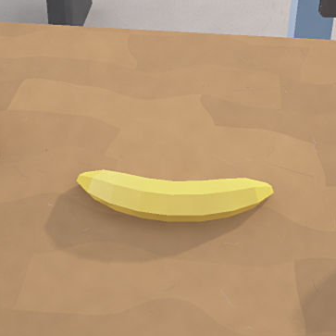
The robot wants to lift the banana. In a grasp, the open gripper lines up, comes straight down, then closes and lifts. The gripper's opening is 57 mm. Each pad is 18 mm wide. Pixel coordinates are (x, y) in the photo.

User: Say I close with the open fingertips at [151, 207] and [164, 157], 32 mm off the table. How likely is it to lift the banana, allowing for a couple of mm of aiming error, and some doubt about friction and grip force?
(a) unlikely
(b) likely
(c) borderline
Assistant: a
